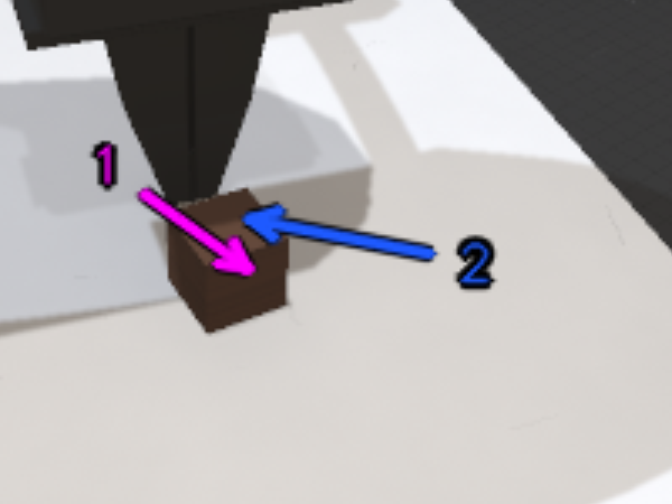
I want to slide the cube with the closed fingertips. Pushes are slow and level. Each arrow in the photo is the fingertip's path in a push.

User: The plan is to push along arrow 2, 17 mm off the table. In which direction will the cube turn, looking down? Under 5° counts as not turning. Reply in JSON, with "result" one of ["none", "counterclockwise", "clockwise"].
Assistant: {"result": "counterclockwise"}
